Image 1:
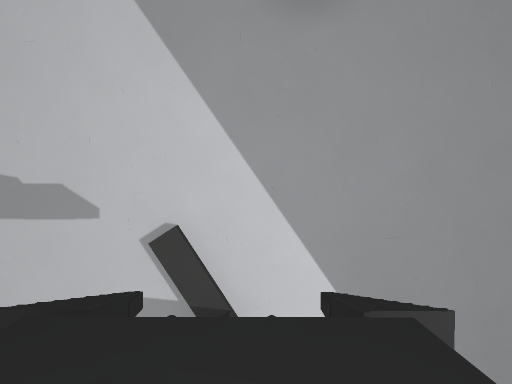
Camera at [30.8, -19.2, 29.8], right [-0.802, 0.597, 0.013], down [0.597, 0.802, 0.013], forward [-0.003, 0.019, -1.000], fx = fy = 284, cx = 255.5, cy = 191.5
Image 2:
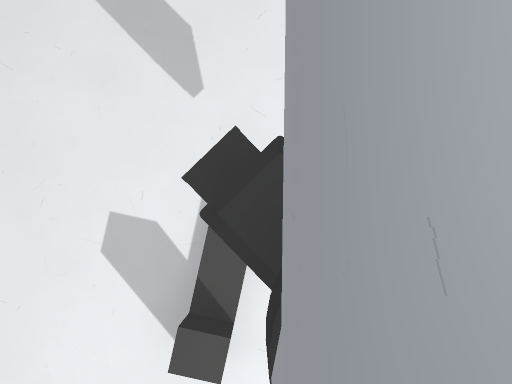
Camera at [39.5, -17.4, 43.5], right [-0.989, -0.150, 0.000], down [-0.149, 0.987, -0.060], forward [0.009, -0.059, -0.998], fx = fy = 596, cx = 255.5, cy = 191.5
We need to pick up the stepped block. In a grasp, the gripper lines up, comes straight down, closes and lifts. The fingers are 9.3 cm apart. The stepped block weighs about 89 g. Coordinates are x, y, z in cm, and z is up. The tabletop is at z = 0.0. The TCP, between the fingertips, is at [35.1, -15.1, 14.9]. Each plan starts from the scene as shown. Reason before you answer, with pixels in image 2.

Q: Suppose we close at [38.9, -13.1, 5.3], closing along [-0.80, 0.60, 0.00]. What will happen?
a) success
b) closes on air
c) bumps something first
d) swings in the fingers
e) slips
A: Open fingertips: [203, 243] and [305, 349]
Their height above the table: 5.3 cm
Way in: clear.
Between the pads: nothing. They close 2.2 cm to the side of it.
Answer: b

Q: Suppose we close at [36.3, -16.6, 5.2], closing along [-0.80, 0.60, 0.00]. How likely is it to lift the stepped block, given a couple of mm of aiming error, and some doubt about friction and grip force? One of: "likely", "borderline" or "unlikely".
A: Open fingertips: [252, 196] and [354, 301]
Their height above the table: 5.2 cm
Way in: clear.
Between the pads: nothing. They close 4.2 cm short of it.
Answer: unlikely
